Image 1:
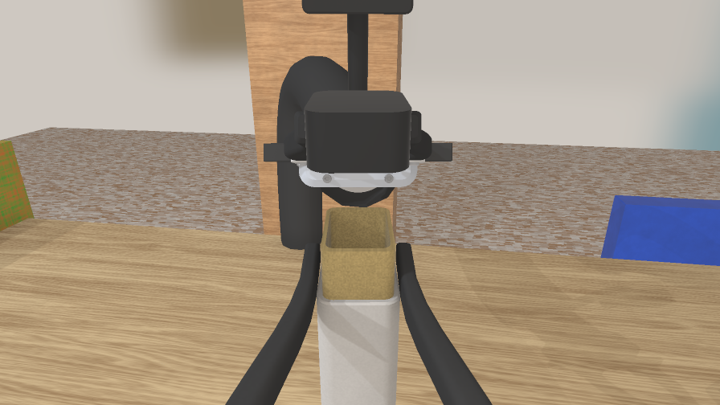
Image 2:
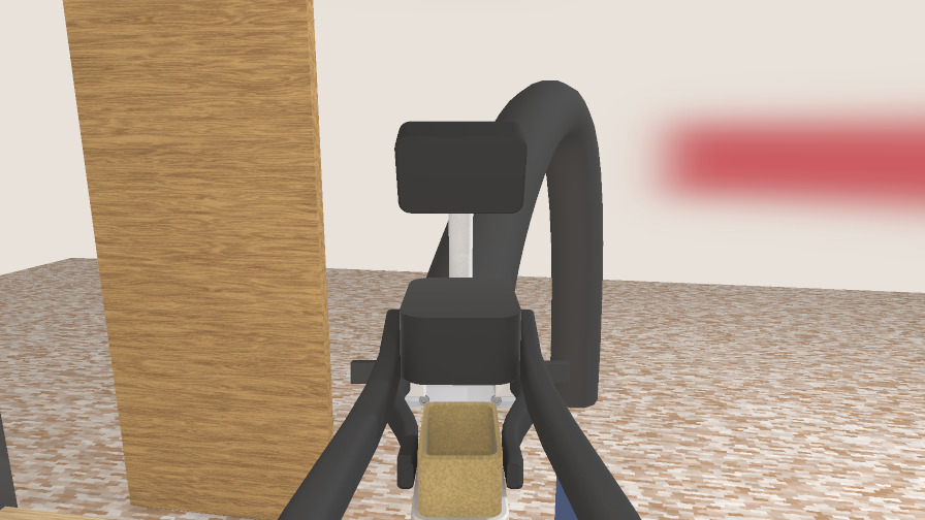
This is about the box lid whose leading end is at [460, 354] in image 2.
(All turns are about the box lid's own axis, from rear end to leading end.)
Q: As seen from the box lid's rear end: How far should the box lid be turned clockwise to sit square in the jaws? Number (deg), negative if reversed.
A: 0
